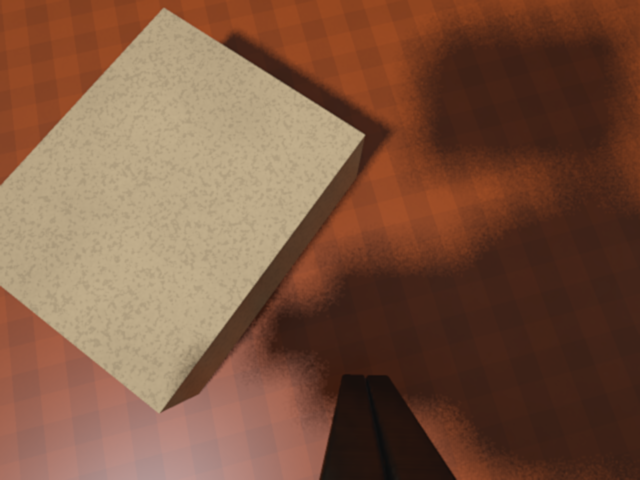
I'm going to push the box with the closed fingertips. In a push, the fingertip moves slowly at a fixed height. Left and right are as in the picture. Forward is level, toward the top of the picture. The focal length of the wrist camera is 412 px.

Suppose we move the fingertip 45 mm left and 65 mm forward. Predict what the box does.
It slides, and turns counterclockwise by about 30° (seen from above).
